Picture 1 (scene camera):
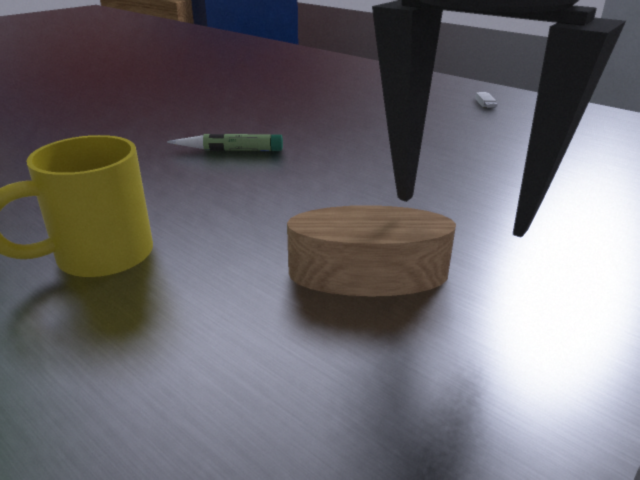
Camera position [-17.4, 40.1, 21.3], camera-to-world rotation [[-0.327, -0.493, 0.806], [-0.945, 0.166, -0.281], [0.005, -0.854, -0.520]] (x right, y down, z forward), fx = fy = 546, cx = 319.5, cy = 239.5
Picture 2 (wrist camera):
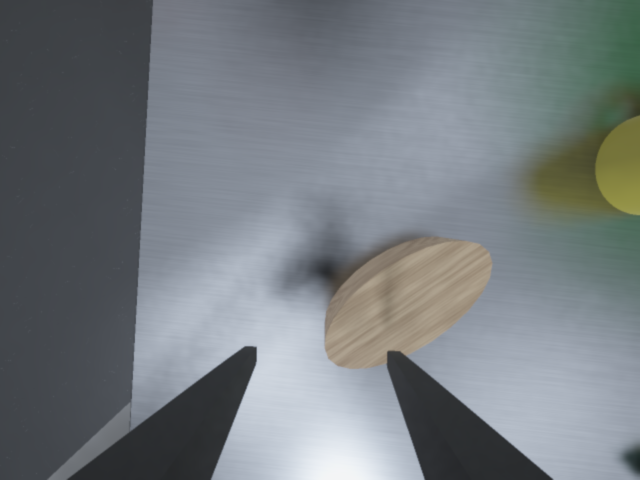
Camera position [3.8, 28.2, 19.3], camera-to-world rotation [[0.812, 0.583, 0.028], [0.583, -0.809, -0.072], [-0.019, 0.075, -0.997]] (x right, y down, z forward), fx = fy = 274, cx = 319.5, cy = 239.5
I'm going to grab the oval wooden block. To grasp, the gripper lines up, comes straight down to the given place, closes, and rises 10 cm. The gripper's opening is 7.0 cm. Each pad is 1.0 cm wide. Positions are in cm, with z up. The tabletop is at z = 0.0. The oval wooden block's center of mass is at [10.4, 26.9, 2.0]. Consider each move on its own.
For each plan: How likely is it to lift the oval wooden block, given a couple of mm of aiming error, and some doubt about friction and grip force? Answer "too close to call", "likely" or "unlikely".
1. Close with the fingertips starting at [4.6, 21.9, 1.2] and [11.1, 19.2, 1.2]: unlikely
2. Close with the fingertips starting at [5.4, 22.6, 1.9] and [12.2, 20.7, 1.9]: unlikely
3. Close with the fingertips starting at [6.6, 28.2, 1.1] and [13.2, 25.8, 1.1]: likely
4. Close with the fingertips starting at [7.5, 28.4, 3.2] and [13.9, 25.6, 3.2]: likely
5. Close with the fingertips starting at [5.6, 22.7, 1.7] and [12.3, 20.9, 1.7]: too close to call
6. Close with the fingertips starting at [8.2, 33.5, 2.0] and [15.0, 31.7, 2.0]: unlikely
